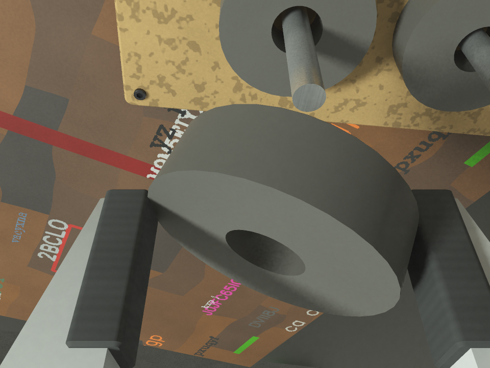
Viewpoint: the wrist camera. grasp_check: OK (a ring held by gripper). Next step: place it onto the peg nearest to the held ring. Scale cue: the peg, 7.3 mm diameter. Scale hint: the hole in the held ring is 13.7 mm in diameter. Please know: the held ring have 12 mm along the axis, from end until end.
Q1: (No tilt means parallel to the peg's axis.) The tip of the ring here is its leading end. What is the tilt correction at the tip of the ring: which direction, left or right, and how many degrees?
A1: Left, 26°

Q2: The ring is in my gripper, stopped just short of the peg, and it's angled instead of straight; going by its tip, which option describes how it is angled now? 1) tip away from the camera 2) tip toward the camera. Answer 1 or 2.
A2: 2

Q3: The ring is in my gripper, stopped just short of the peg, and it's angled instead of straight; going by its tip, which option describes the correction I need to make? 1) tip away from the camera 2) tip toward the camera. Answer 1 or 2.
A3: 1

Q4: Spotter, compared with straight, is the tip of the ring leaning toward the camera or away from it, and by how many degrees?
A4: Toward the camera, 8°

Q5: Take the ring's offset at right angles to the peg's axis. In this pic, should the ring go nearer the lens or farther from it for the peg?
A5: Farther

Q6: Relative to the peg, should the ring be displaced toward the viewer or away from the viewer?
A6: Away from the viewer

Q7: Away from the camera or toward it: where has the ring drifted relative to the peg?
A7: Toward it

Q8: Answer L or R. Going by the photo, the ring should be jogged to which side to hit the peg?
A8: R

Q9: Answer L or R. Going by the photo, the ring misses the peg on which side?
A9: L

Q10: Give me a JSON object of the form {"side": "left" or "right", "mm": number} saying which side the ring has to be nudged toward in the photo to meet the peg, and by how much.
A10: {"side": "right", "mm": 5.9}
